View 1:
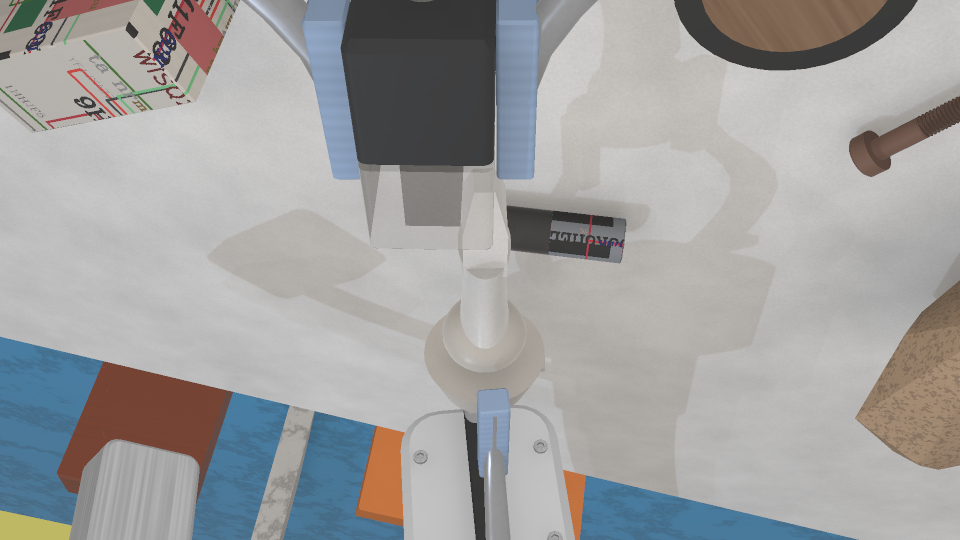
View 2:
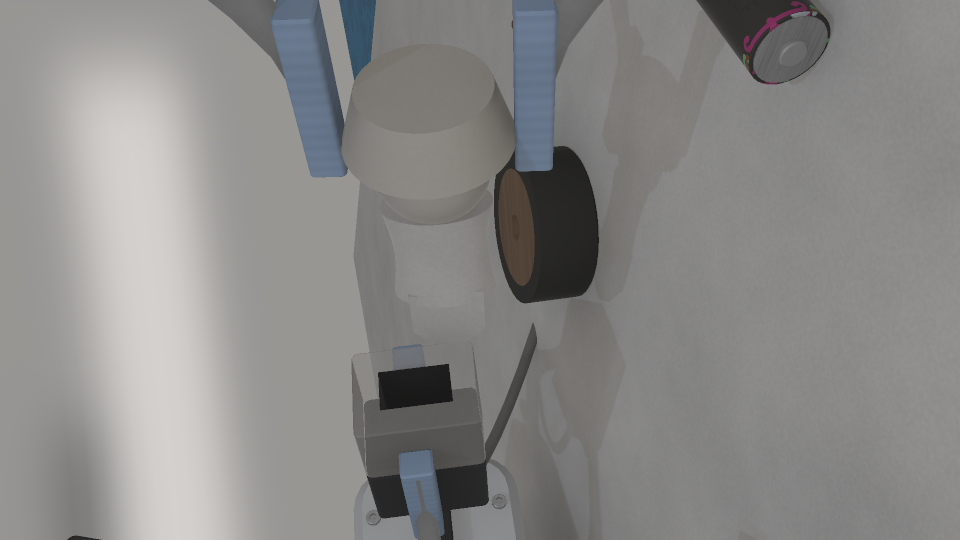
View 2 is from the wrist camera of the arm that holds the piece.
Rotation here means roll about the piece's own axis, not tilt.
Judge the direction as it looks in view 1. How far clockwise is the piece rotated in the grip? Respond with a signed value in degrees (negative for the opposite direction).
4
